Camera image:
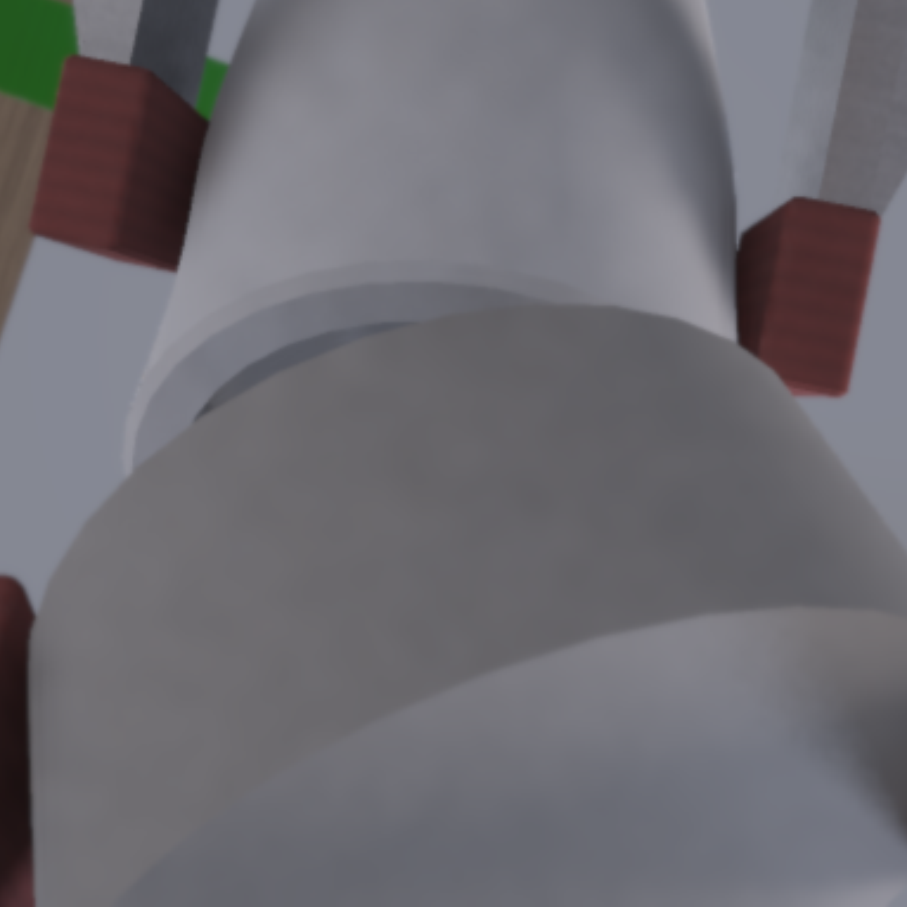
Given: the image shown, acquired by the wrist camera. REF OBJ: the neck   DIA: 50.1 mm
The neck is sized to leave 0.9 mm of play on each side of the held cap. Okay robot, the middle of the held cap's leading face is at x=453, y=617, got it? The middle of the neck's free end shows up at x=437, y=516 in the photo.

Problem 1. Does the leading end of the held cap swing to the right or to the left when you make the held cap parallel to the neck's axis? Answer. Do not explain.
Right
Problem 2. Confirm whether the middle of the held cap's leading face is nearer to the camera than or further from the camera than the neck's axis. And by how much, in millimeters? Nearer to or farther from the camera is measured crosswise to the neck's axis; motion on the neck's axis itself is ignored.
2.7 mm nearer
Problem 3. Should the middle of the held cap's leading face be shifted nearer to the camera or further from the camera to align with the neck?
Further
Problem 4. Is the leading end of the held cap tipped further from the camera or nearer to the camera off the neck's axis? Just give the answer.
Further
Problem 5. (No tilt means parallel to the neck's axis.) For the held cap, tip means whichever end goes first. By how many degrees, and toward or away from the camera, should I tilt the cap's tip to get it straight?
2 degrees, toward the camera.
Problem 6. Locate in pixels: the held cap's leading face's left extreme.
x=33, y=705
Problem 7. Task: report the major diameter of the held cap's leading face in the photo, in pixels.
822
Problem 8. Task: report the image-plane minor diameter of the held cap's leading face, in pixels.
481
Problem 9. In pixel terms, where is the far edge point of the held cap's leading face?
x=438, y=819
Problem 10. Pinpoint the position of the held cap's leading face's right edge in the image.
x=803, y=544
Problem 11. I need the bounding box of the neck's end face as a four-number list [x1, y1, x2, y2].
[133, 282, 745, 683]
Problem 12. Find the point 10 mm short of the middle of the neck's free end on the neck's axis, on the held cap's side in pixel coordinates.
x=427, y=622
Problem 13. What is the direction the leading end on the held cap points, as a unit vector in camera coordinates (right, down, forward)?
[-0.30, -0.63, 0.72]
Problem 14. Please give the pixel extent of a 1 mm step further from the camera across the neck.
8.1
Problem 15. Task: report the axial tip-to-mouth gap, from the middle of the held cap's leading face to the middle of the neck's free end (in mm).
11.2
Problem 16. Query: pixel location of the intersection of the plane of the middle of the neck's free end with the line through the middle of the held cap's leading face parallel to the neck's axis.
x=463, y=496
